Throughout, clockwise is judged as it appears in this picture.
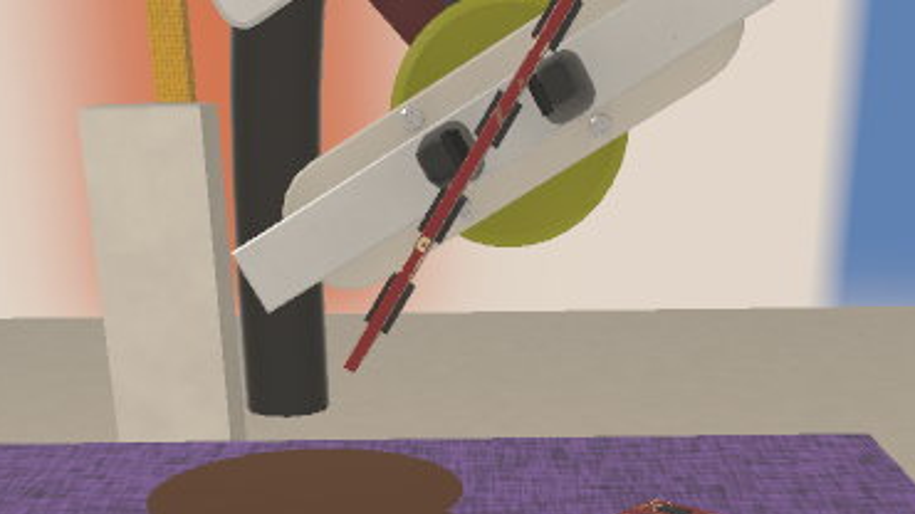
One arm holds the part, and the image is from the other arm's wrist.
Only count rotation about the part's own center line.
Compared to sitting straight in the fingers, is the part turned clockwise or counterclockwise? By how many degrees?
counterclockwise, 28 degrees
